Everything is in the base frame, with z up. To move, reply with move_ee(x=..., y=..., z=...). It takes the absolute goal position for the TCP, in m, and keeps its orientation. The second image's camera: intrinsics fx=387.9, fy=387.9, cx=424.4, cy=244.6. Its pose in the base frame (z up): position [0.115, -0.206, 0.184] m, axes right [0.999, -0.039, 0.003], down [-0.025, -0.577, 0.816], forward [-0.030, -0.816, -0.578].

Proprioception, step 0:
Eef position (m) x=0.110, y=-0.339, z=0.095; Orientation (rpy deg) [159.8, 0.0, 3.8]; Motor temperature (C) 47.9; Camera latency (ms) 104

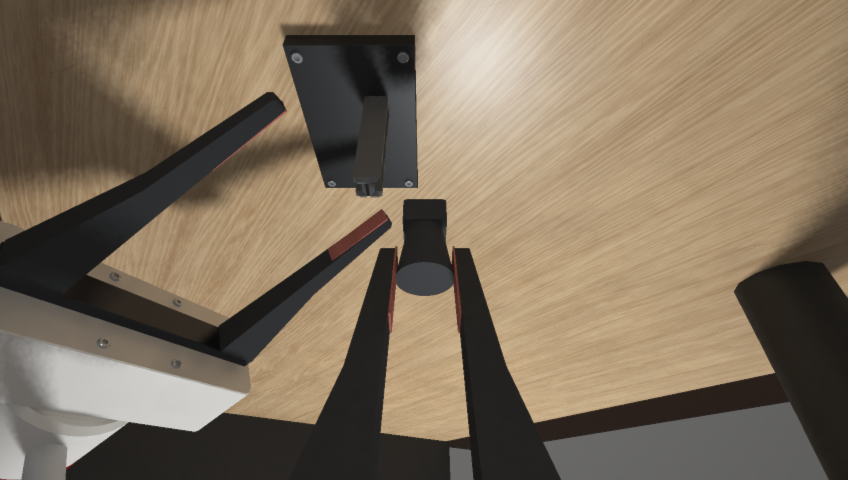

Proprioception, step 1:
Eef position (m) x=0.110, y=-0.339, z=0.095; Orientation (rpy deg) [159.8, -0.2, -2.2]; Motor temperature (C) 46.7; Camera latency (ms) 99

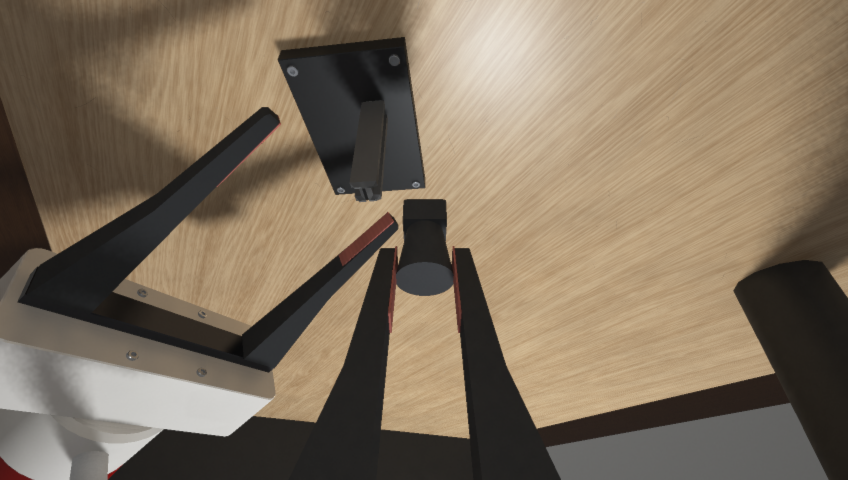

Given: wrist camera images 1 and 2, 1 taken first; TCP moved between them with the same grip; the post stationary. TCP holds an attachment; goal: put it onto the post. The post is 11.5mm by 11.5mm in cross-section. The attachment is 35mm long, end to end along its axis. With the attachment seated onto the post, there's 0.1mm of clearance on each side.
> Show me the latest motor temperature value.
46.7 C
